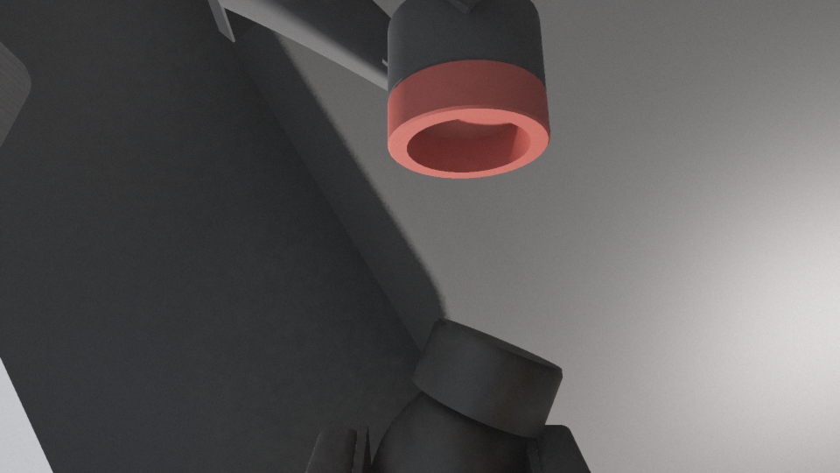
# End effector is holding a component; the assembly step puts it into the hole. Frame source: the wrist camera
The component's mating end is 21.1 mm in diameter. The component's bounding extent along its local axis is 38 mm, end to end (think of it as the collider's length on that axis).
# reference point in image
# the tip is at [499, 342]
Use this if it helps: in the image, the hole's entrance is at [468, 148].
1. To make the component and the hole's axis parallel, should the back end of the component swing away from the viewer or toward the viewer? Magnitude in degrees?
toward, 9 deg
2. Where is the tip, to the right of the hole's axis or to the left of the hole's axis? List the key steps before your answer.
Tip at [499, 342], hole at [468, 148]
Gap along the axis ≈ 33.8 mm
Pushed straight in, it lands at [488, 144]
Its miss has a component of 20.0 px to the right
Scale that way ≈ 5.76 px/mm
Offset = 20.0 / 5.76 = 3.5 mm
Answer: right
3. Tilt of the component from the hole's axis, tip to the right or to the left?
right
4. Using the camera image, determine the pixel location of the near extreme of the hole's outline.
[465, 118]
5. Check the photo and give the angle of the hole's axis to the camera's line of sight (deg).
65 deg
